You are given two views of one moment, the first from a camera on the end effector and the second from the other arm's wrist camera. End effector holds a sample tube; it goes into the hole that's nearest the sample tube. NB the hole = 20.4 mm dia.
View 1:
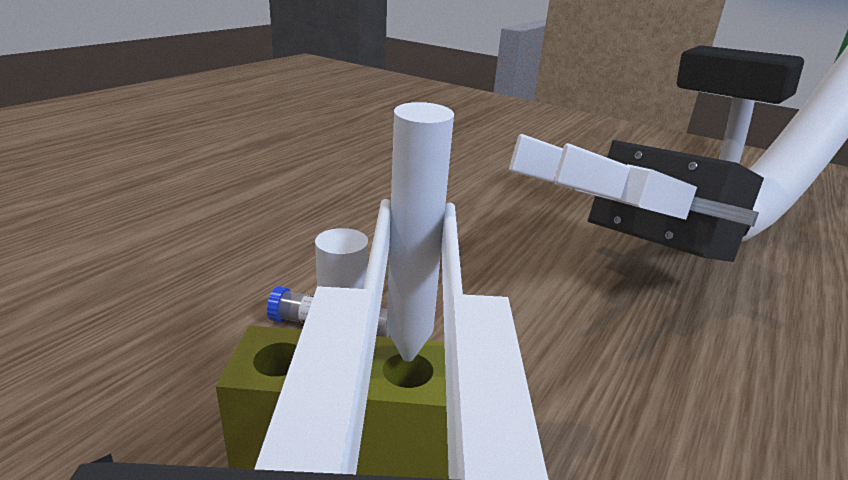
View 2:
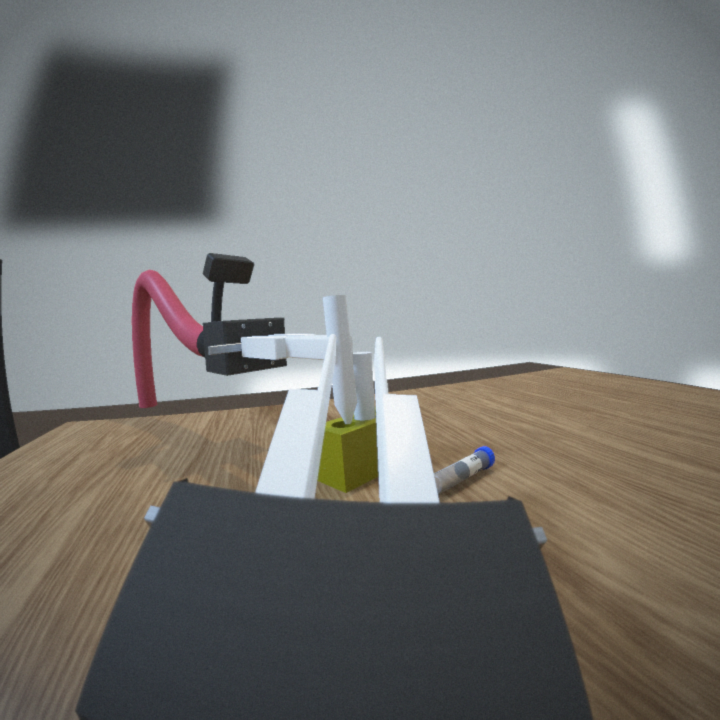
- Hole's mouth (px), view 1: (408, 369)
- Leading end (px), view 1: (408, 357)
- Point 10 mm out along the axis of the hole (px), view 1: (409, 350)
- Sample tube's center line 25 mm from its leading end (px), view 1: (411, 309)
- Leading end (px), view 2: (348, 423)
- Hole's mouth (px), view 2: (343, 424)
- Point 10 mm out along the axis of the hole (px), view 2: (342, 412)
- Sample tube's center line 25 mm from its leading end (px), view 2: (344, 393)
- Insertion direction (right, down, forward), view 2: [0.06, 0.99, 0.11]
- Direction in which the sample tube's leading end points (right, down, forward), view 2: [0.11, 0.99, 0.07]
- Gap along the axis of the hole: 1.6 mm
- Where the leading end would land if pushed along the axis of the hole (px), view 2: (348, 425)
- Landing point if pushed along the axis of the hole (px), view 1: (407, 360)
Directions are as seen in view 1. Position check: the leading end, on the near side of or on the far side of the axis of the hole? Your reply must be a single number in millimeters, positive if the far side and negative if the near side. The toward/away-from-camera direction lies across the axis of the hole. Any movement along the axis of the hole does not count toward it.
5.5
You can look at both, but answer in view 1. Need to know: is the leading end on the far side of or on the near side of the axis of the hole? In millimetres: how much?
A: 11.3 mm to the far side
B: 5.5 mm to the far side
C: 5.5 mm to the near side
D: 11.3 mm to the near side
B
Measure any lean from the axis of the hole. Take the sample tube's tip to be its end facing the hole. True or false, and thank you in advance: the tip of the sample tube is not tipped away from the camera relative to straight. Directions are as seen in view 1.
False
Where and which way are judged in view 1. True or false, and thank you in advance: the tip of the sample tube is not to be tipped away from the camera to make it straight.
True
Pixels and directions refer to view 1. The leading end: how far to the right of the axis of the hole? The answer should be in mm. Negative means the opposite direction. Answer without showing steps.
-0.3
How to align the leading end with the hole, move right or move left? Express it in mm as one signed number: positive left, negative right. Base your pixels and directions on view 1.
-0.3
